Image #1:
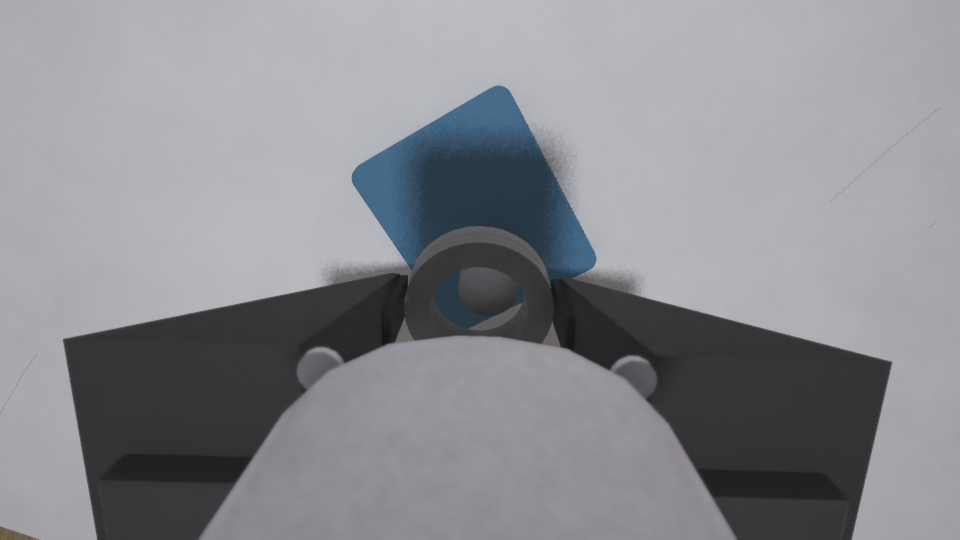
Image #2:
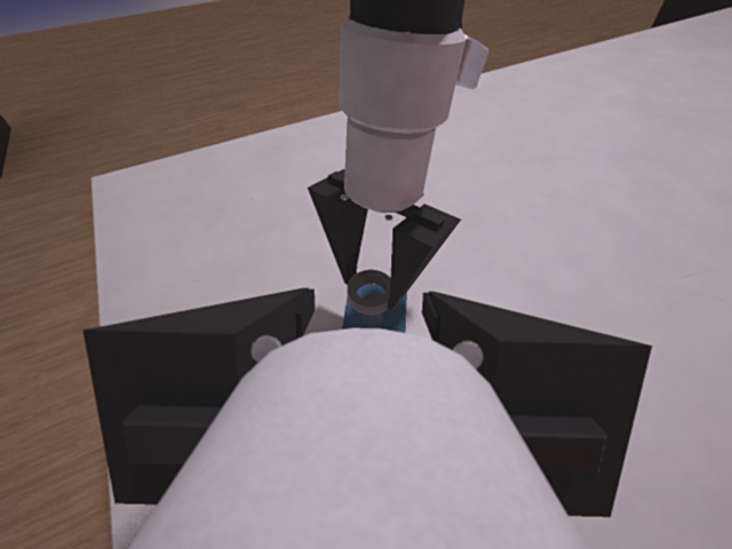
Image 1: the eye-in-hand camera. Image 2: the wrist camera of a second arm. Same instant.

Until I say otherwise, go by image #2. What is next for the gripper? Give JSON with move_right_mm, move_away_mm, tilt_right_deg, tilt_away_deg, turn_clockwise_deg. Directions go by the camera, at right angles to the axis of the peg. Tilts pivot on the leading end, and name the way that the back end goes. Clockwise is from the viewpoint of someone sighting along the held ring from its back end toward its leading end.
{"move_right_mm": 1.1, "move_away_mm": -2.7, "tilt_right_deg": 0, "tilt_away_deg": 0, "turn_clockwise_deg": 0}
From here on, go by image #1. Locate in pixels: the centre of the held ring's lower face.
(479, 291)
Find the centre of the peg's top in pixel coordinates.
(488, 290)
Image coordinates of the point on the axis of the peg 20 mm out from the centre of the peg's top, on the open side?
(488, 327)
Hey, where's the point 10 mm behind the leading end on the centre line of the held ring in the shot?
(478, 309)
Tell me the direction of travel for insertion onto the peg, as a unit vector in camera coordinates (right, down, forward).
[0.01, -0.43, 0.90]
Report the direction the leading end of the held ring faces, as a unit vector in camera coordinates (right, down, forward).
[0.00, -0.43, 0.90]
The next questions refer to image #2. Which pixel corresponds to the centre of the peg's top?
(372, 301)
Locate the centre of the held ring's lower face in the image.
(370, 295)
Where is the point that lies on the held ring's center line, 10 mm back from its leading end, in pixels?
(370, 288)
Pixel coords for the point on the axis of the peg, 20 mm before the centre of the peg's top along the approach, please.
(372, 286)
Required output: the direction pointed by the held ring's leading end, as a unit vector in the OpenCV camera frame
[0.02, 0.62, 0.79]
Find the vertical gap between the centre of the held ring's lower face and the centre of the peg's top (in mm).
3.6 mm
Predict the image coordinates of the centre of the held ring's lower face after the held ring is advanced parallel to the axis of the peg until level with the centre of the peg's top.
(371, 298)
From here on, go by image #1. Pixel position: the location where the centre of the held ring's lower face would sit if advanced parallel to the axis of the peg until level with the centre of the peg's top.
(479, 285)
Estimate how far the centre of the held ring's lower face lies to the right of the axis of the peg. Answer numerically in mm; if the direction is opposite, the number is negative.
-2.5
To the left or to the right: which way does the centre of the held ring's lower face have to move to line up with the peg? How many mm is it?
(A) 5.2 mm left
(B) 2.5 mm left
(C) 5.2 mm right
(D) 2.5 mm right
D
